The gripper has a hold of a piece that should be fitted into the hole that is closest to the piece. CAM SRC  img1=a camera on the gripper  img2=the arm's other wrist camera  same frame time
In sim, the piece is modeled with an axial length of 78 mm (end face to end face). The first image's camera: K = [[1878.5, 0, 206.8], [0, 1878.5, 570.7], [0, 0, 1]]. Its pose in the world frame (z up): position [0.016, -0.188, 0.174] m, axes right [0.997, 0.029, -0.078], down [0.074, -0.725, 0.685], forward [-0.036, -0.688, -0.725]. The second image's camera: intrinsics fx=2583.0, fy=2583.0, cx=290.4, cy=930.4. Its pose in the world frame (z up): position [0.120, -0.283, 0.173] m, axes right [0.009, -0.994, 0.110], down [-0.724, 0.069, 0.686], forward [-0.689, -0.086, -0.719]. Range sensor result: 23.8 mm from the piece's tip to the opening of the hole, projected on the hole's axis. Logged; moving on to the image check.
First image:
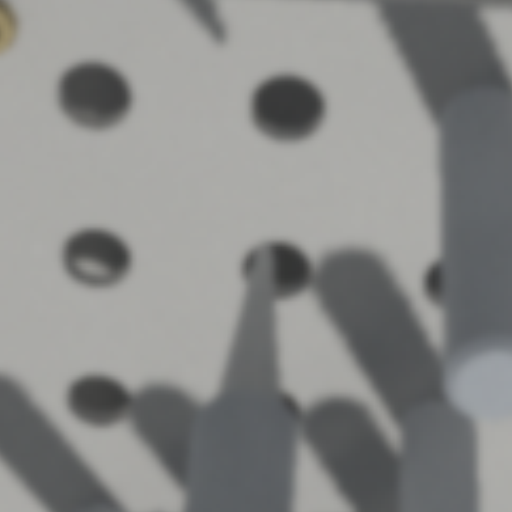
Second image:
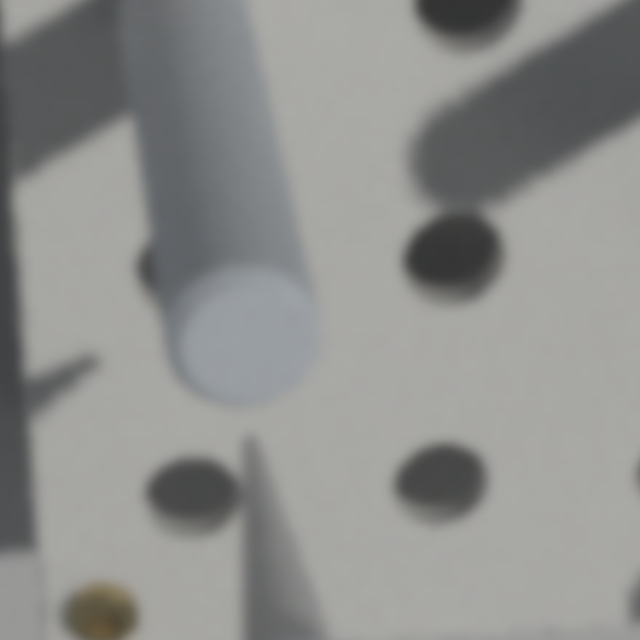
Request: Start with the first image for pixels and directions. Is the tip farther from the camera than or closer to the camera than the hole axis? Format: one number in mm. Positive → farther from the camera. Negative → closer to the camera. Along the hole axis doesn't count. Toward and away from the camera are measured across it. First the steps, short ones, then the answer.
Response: The first image: tip at x=264, y=246, hole at x=287, y=108
The second image: tip at x=250, y=442, hole at x=187, y=272
Let g be the gap along the axis, d the offset away from the first image's camera, and s the offset to the right in the first image
s ≈ -1.1 mm
In the first image it looks 14.2 mm out along the axis: 0.49 g + 0.87 d = 14.2
In the second image it looks 2.7 mm across the axis (right is positive): 0.99 d + 0.15 s = 2.7
Solving: g = 23.8 mm, d = 2.9 mm
Final answer: 2.9
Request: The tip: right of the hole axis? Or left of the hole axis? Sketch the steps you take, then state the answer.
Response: Tip at x=264, y=246, hole at x=287, y=108
Gap along the axis ≈ 23.8 mm
Pushed straight in, it lands at x=276, y=130
Its miss has a component of 9.3 px left
Scale that way ≈ 8.78 px/mm
Offset = 9.3 / 8.78 = 1.1 mm
Final answer: Left
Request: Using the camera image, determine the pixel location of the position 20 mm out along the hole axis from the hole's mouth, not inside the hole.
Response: x=278, y=204
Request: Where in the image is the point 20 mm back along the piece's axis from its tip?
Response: x=253, y=361
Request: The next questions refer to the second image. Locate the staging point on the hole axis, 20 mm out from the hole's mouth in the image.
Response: x=209, y=403
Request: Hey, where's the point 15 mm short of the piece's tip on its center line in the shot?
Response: x=271, y=557
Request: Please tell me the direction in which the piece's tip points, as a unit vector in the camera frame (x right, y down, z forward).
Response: [-0.11, -0.69, 0.72]
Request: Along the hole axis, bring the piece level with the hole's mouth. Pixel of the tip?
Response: x=222, y=283
